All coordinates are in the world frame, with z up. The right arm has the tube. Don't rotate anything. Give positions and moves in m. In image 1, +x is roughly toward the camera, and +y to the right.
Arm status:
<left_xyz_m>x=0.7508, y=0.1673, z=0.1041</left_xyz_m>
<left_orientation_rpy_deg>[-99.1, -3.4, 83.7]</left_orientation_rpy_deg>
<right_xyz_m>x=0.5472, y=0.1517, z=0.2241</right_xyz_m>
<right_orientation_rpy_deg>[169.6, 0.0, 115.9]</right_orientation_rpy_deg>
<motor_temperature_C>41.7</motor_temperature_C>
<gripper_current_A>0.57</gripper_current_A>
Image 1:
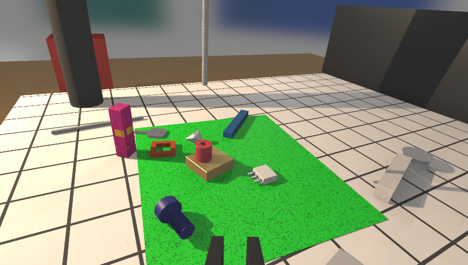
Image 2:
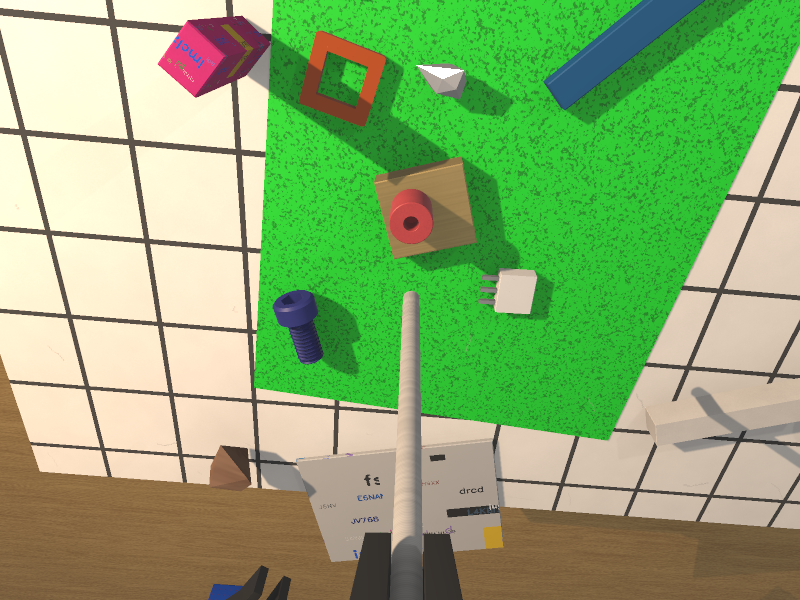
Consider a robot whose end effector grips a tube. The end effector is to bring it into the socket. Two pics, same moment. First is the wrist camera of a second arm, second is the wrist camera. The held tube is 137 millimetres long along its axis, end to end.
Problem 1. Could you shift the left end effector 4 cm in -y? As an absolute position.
x=0.7508, y=0.1273, z=0.1041
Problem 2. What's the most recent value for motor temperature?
41.7 C
